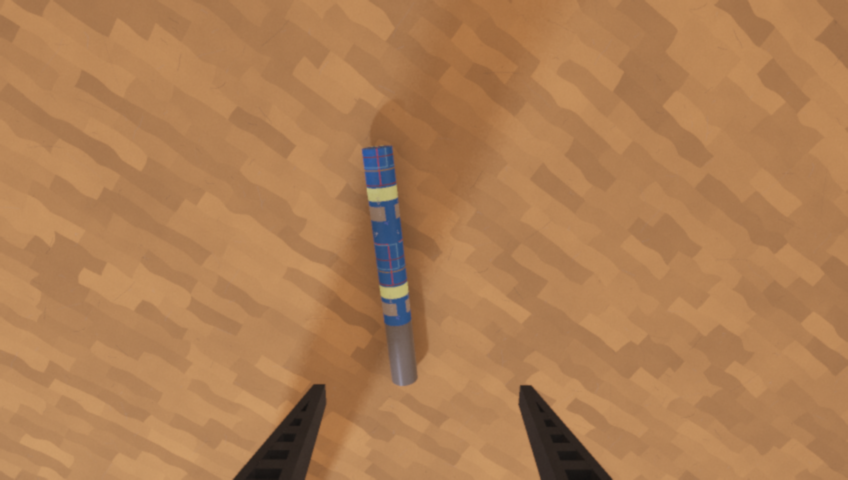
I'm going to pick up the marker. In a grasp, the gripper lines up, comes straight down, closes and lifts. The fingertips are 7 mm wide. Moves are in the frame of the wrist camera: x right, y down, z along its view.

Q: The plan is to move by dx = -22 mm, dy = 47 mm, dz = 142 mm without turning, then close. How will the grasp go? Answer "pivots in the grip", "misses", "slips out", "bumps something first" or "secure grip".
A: misses
